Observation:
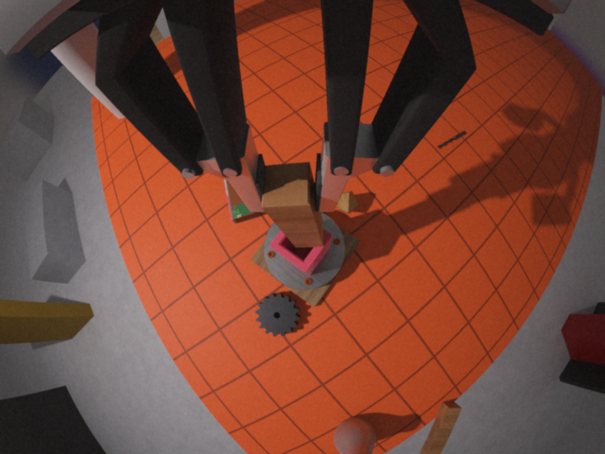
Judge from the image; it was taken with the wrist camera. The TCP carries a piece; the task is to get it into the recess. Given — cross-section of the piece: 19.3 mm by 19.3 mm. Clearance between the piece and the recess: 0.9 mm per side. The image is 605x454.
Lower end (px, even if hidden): (309, 234)
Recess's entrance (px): (300, 240)
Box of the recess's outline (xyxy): [280, 220, 320, 260]
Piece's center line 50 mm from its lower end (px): (298, 209)
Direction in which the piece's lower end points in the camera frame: [0.13, 0.29, 0.95]

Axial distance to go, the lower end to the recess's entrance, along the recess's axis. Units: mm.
Can't tell exactly from nearly end-on: probably 0 to 14 mm. A side view would help.
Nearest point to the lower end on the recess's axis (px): (300, 239)
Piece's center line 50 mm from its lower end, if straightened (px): (305, 214)
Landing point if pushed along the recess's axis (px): (309, 235)

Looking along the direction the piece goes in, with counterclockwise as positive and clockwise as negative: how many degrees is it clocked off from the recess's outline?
36°

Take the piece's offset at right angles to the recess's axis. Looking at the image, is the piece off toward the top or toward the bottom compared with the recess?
It's off toward the top of the image.

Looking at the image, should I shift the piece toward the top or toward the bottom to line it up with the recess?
Shift it toward the bottom of the image.

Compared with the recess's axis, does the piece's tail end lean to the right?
No

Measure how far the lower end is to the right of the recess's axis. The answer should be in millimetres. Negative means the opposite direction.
7

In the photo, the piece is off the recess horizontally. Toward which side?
The right side

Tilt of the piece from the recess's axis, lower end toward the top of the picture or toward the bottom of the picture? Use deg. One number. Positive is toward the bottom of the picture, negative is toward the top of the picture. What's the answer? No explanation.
3

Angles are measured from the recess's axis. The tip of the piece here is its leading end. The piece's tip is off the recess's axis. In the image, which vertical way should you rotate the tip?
Up
